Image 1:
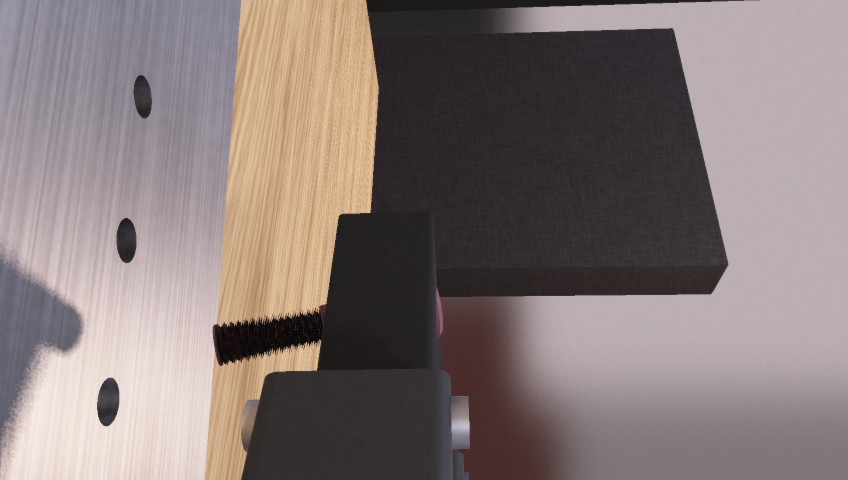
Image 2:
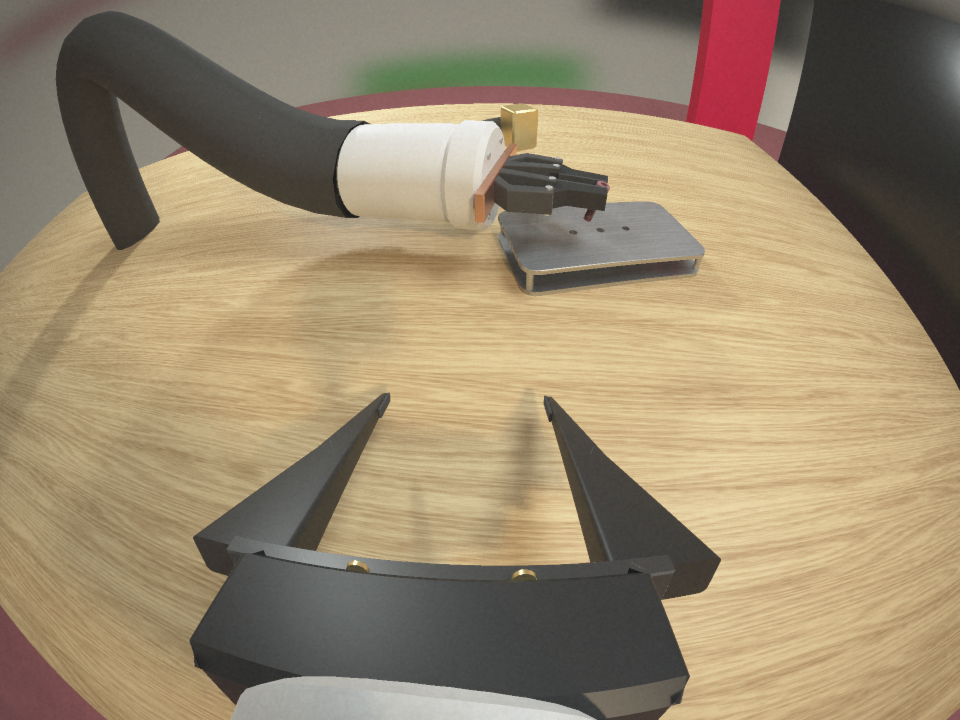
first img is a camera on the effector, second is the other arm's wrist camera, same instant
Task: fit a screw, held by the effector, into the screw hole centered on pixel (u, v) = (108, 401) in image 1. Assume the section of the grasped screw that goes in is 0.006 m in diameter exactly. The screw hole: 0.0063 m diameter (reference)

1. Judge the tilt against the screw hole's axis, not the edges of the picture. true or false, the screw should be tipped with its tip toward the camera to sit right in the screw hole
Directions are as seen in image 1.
false

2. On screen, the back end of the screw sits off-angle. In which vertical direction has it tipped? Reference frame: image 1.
Up

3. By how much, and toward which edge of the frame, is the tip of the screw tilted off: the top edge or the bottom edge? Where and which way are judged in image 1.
11° toward the bottom edge

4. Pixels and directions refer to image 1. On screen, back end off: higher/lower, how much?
Higher, 11°

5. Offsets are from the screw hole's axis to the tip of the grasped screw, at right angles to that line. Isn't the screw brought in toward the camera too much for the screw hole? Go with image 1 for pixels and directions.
No

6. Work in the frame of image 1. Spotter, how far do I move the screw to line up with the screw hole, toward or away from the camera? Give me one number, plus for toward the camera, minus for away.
+4.6 mm

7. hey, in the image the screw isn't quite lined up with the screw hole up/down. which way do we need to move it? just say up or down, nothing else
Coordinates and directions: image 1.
down
